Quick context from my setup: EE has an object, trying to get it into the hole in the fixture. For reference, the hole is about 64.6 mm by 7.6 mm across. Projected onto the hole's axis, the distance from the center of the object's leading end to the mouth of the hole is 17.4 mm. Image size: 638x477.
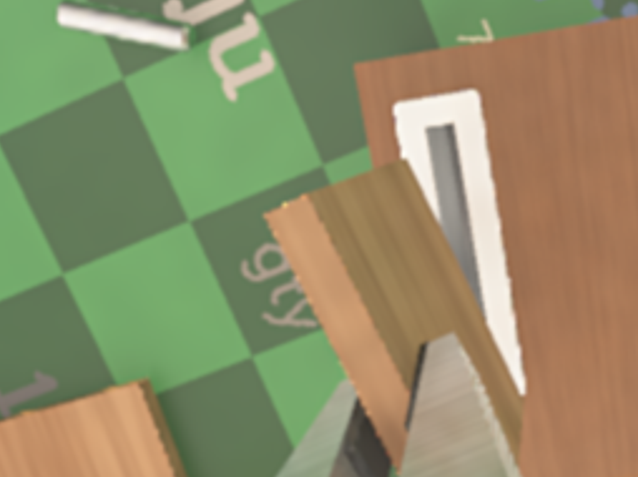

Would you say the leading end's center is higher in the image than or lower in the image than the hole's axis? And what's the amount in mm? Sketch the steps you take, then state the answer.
Leading end at (454, 287), hole at (460, 253)
Gap along the axis ≈ 17.4 mm
Pushed straight in, it lands at (464, 274)
Its miss has a component of 21.2 px down in the image
Scale that way ≈ 3.9 px/mm
Offset = 21.2 / 3.9 = 5.4 mm
Answer: 5.4 mm lower
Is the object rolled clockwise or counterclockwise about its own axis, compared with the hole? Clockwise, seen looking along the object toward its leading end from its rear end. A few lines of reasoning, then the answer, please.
Across its leading end, its midline runs from (393, 163) to (511, 405)
Matched to the hole, that would run from (430, 151) to (476, 415)
So it's rolled about 16° counterclockwise
Answer: Counterclockwise
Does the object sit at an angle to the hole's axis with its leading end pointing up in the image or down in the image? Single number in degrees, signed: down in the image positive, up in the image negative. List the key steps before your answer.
Leading end at (454, 287)
50 mm back along its center line: (425, 342)
If it were straight, that would be at (414, 339)
The difference has a component of 2.4 px down in the image
At about 5.35 px/mm, that's 2.4 / 5.35 = 0.4 mm
Its rear end leans asin(0.4 / 50) = 0° that way
Answer: 0
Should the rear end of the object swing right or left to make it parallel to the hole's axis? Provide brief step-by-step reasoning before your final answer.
Leading end at (454, 287)
50 mm back along its center line: (425, 342)
If it were straight, that would be at (414, 339)
The difference has a component of 10.1 px right
At about 5.45 px/mm, that's 10.1 / 5.45 = 1.9 mm
Its rear end leans asin(1.9 / 50) = 2° that way, so its leading end points left
Answer: Left
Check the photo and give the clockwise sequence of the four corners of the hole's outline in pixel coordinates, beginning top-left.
(424, 126), (454, 121), (495, 373), (467, 376)
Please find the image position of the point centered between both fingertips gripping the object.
(411, 375)
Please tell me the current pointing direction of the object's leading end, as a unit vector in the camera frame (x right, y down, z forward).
[0.05, -0.22, 0.97]
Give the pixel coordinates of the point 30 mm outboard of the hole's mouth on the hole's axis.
(442, 273)
